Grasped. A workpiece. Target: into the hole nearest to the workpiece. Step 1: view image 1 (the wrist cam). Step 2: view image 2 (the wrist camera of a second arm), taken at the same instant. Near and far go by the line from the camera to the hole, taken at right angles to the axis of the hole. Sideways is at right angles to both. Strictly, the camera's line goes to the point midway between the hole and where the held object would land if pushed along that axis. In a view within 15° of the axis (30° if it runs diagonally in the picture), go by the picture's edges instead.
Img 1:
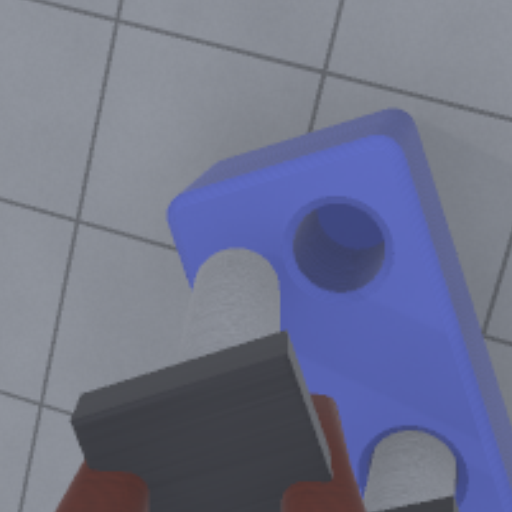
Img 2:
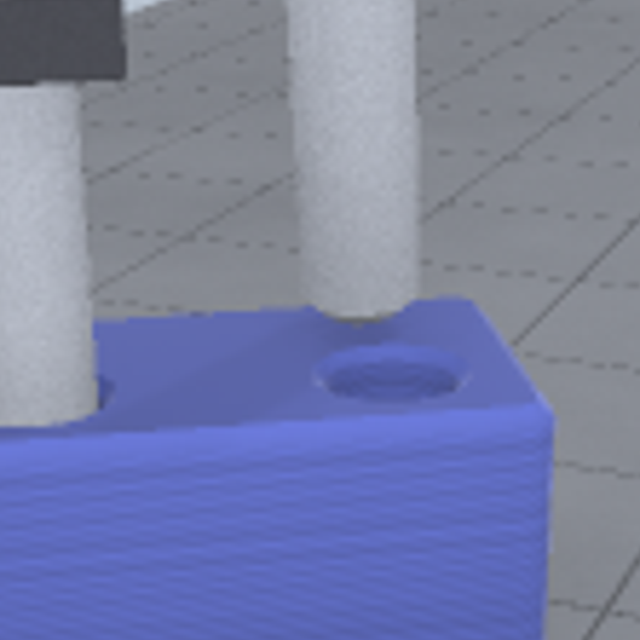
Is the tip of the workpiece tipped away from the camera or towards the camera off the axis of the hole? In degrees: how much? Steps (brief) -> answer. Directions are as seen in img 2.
If it were straight, the workpiece would be seen about 71° from end-on
It's seen about 62° from end-on
Its tail end leans 71 - 62 = 9° towards the camera, so its tip points away from the camera
Final answer: away, 9 degrees
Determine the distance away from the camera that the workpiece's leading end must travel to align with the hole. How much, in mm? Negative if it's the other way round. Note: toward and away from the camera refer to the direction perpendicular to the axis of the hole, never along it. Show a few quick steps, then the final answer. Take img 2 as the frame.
Img 2: tip at [361, 305], hole at [391, 371]
Img 1: tip at [236, 285], hole at [337, 250]
Let g be the gap along the axis, d the offset away from img 2's camera, and s the offset to the right in img 2
s ≈ -3.2 mm
In img 2 it looks 7.3 mm out along the axis: 0.93 g + 0.35 d = 7.3
In img 1 it looks -11.1 mm across the axis (right is positive): -0.84 d - 0.55 s = -11.1
Solving: g = 2.1 mm, d = 15.3 mm
Final answer: -15.3
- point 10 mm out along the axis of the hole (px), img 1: [328, 268]
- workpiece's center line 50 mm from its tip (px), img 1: [223, 416]
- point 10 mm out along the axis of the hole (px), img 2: [392, 277]
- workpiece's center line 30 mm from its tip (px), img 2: [351, 39]
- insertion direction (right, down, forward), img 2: [0.04, 0.90, 0.44]
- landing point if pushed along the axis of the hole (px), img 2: [361, 322]
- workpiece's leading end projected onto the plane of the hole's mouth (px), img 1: [239, 282]
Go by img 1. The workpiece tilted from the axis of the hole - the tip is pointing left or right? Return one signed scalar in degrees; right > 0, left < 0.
-9
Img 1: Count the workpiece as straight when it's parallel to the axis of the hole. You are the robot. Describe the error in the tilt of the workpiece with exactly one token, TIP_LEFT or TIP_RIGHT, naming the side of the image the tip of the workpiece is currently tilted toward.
TIP_LEFT
